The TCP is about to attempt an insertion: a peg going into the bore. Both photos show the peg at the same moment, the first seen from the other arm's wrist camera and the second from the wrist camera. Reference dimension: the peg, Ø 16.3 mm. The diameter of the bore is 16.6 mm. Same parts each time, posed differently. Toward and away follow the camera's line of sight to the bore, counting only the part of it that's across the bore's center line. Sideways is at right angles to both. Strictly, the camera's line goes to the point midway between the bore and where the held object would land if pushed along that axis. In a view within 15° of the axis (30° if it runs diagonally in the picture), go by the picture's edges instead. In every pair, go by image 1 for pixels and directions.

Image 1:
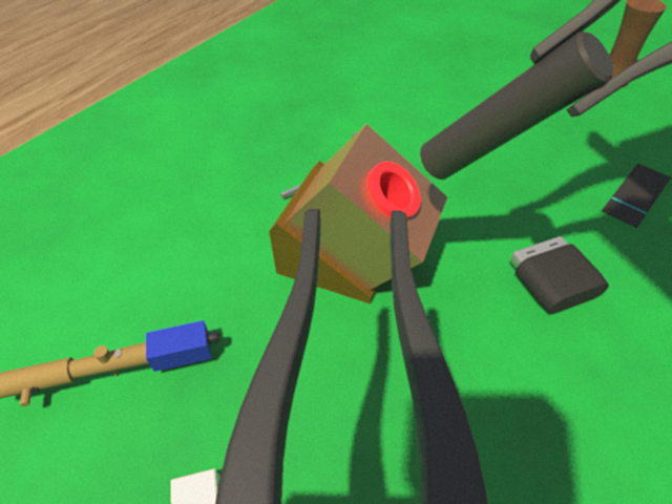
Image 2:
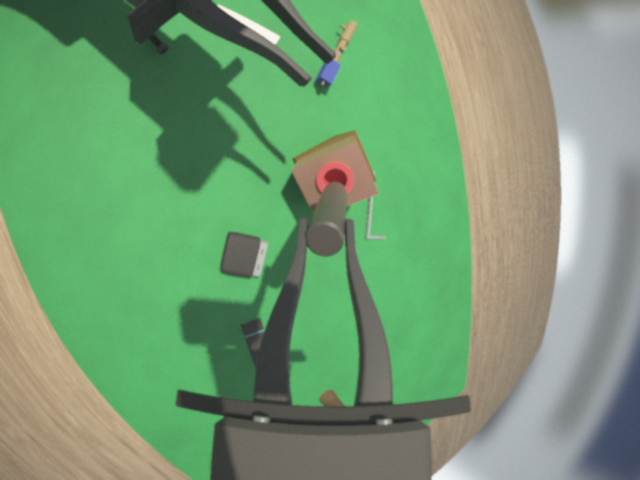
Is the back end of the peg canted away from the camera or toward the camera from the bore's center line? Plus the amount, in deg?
toward, 2°

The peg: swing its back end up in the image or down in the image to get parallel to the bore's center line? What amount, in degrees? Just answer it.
up, 3°
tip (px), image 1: (434, 161)
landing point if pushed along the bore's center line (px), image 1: (401, 186)
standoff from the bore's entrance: 20.5 mm

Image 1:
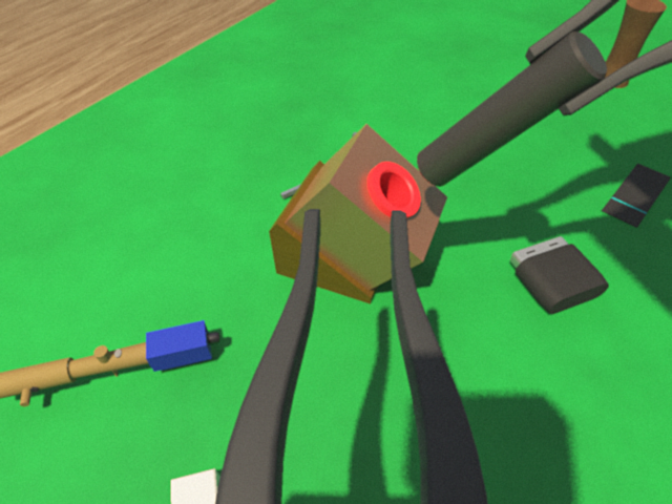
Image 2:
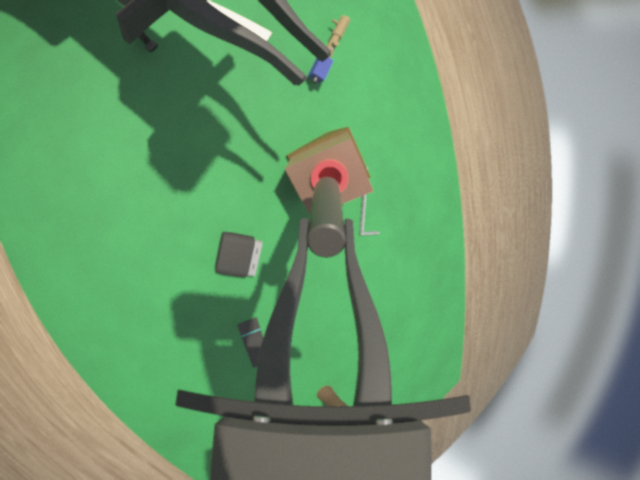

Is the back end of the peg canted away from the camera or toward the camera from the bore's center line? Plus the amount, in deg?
0°

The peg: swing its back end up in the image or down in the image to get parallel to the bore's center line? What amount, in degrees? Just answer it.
0°
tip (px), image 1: (431, 169)
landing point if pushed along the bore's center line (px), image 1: (400, 191)
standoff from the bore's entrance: 19.0 mm

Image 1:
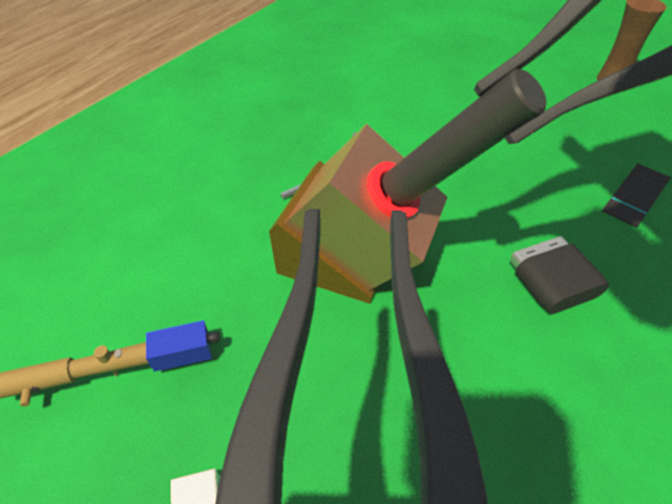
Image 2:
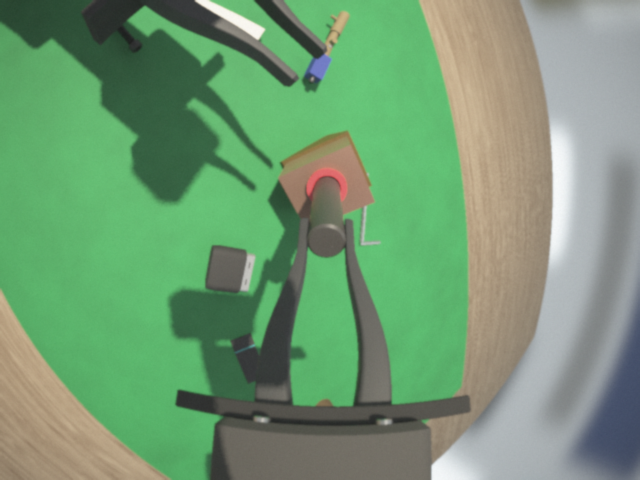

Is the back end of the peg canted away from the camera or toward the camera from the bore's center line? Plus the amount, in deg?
0°

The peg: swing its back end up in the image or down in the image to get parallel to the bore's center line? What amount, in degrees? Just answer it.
0°
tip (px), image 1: (396, 188)
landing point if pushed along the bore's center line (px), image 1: (396, 188)
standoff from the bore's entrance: 0.2 mm

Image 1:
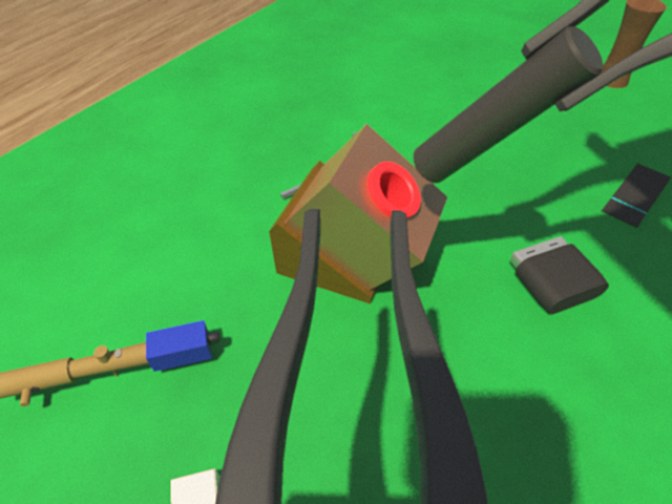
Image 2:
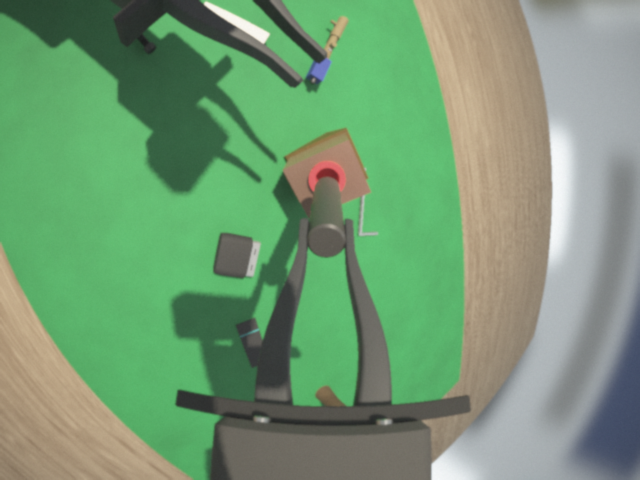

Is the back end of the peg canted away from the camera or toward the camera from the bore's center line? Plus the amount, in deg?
0°

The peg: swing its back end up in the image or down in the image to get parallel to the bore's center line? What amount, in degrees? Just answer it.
0°
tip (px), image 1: (427, 165)
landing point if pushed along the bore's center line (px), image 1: (396, 188)
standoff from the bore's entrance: 19.2 mm
